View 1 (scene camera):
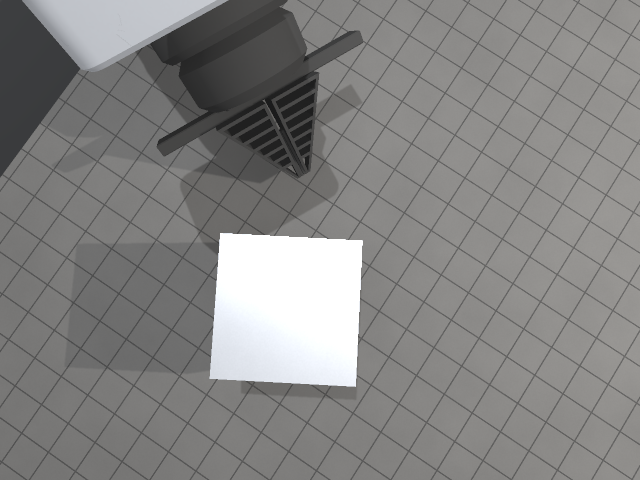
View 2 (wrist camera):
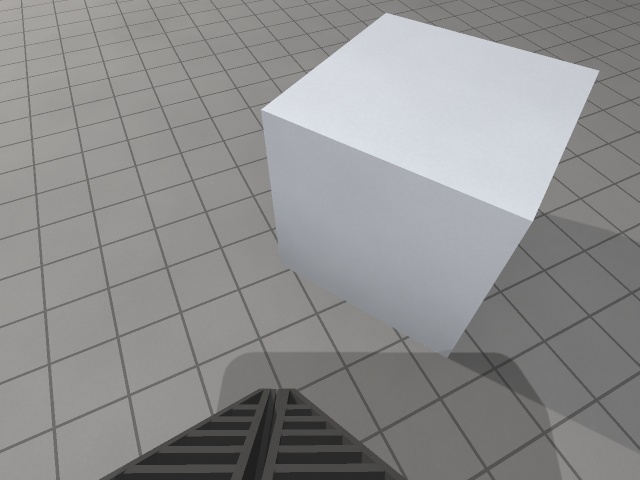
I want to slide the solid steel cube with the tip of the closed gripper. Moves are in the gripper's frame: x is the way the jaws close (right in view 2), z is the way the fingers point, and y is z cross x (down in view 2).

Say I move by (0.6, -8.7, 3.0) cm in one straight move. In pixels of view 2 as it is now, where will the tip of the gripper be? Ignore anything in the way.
(302, 38)

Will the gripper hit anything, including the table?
Yes.
